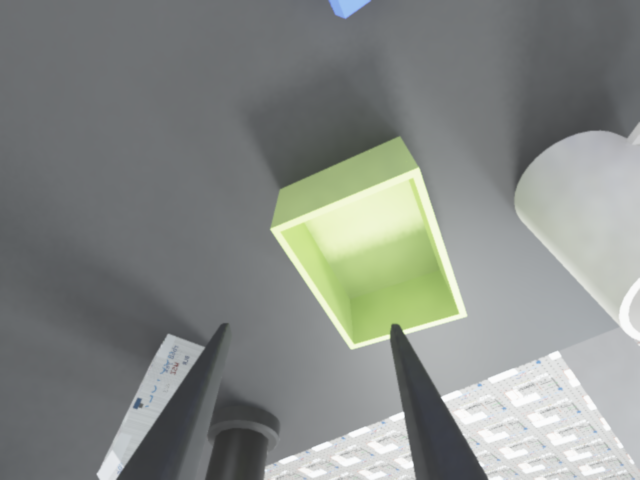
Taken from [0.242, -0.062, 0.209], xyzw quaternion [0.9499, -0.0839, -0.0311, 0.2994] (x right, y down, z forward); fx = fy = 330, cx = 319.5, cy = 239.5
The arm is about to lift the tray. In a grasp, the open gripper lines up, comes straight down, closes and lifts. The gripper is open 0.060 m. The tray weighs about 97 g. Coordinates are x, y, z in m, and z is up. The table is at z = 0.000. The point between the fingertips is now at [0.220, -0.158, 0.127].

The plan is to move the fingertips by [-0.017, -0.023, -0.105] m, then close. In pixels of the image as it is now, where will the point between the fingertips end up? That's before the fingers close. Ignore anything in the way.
[297, 231]

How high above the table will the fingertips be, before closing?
0.023 m

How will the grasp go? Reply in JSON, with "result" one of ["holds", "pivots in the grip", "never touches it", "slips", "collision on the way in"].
{"result": "holds"}

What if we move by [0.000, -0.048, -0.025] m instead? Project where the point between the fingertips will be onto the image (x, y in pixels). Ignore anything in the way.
[329, 350]

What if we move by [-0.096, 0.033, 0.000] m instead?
[22, 297]

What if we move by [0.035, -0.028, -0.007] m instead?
[404, 351]

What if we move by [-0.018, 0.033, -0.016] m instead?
[245, 241]

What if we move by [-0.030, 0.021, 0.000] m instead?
[215, 300]

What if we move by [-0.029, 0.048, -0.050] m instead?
[225, 169]

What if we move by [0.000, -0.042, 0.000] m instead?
[328, 390]

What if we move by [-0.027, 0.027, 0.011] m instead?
[208, 311]
